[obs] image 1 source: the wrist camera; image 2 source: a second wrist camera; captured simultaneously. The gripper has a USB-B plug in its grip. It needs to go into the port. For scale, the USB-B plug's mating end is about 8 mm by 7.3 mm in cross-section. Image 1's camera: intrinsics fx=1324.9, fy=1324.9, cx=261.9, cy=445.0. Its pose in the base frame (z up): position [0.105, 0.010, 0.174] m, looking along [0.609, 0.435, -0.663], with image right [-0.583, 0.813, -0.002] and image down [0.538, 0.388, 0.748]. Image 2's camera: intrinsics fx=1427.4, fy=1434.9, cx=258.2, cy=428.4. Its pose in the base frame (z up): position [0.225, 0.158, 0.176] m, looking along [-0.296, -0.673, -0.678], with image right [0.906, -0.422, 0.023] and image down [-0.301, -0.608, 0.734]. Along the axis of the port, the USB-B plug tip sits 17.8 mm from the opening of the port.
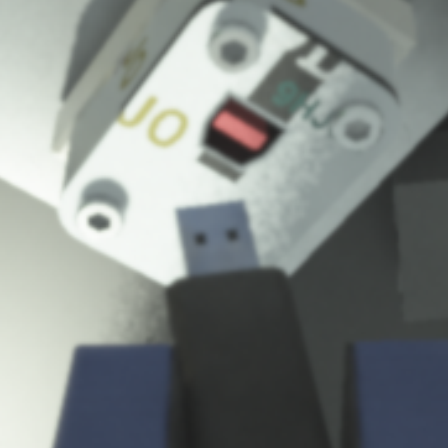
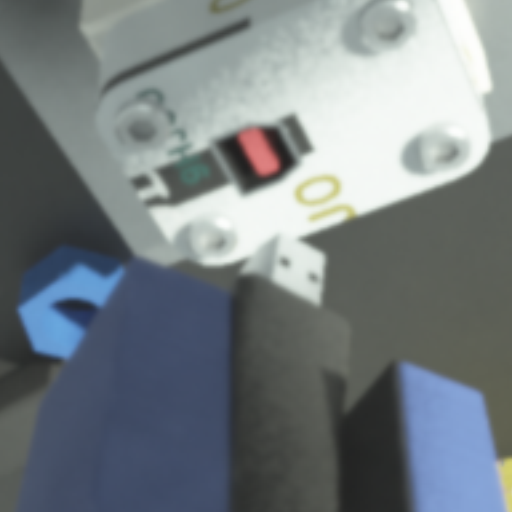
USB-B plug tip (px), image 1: [209, 225]
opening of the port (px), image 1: [240, 134]
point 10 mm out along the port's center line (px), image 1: [238, 184]
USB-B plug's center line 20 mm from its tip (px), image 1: [237, 356]
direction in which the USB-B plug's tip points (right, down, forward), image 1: [-0.17, -0.79, 0.59]
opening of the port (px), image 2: [258, 156]
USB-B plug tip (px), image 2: [286, 266]
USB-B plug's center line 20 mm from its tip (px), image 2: [271, 372]
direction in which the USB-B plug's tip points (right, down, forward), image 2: [0.09, -0.62, 0.78]
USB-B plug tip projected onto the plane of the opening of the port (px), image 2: [280, 168]
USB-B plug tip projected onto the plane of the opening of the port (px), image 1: [214, 133]

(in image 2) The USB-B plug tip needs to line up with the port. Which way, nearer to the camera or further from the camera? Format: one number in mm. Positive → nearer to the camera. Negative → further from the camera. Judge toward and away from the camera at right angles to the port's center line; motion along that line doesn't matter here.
1.9

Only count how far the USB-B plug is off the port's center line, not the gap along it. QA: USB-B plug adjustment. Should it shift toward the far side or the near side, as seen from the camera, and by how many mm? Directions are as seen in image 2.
Near side, 1.9 mm

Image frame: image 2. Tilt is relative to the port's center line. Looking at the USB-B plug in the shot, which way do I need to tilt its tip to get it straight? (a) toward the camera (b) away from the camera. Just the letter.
a

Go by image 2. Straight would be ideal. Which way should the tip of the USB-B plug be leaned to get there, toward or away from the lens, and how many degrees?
Toward the lens, 9°

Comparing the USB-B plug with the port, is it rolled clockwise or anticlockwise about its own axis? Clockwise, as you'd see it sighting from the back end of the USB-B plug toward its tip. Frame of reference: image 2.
anticlockwise

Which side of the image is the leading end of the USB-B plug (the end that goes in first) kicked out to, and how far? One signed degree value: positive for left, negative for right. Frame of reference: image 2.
-6°
